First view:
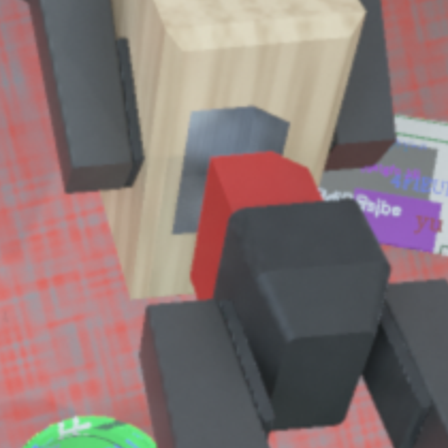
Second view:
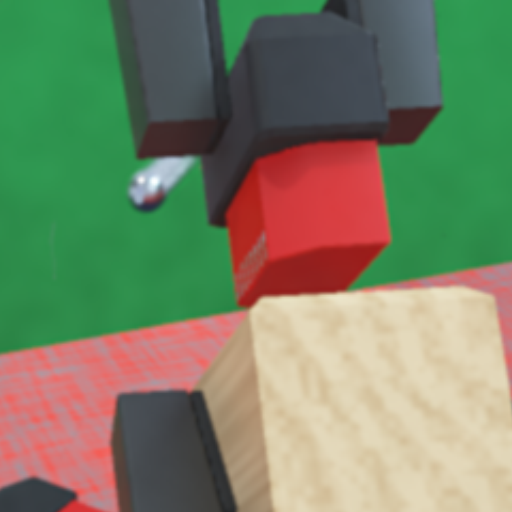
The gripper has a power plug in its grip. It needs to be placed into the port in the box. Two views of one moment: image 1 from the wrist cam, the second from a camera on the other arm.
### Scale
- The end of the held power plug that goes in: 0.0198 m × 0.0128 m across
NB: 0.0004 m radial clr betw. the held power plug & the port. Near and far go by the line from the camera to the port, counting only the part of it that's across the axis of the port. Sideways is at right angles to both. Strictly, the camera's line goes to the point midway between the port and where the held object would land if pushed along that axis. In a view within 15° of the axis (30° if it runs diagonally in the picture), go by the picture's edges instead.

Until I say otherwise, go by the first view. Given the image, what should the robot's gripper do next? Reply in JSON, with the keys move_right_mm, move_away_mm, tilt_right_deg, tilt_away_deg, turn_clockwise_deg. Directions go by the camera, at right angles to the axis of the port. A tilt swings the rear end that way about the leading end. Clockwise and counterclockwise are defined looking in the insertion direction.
{"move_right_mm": 0.0, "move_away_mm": 0.0, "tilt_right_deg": 0, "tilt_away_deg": 0, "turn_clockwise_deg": 0}

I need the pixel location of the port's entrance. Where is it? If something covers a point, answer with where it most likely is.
(230, 171)

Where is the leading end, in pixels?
(247, 214)

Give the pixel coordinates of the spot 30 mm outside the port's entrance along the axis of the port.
(292, 324)

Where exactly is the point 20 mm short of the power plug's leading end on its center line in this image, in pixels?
(290, 320)

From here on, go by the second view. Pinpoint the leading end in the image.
(305, 282)

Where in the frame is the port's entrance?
(314, 354)

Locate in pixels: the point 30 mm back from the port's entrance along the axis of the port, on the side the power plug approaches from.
(284, 123)

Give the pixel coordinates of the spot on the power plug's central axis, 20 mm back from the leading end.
(285, 130)

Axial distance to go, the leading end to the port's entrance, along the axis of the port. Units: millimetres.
9.1 mm

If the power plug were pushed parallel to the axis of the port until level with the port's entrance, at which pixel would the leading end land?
(314, 354)

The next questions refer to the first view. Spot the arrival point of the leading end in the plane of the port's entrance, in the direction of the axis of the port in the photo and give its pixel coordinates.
(230, 171)

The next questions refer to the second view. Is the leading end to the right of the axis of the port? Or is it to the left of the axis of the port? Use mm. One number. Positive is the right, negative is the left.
0.0
